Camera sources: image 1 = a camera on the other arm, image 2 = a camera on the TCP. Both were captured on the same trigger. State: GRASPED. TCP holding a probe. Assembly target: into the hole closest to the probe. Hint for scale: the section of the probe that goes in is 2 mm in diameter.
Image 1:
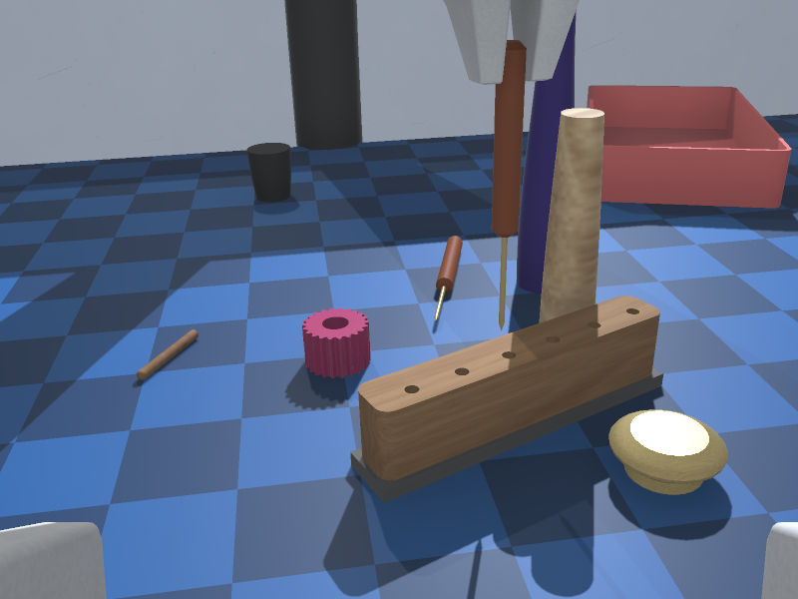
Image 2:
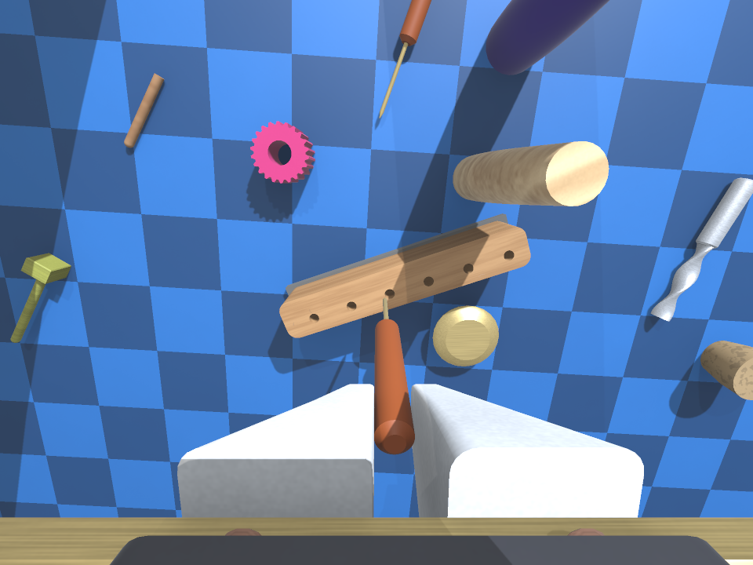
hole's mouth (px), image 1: (508, 355)
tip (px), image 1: (501, 330)
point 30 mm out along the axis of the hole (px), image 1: (512, 276)
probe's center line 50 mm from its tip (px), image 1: (506, 191)
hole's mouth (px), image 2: (389, 294)
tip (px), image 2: (384, 297)
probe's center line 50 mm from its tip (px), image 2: (388, 345)
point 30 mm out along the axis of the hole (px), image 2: (392, 316)
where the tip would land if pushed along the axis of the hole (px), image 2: (384, 291)
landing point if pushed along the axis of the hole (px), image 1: (500, 354)
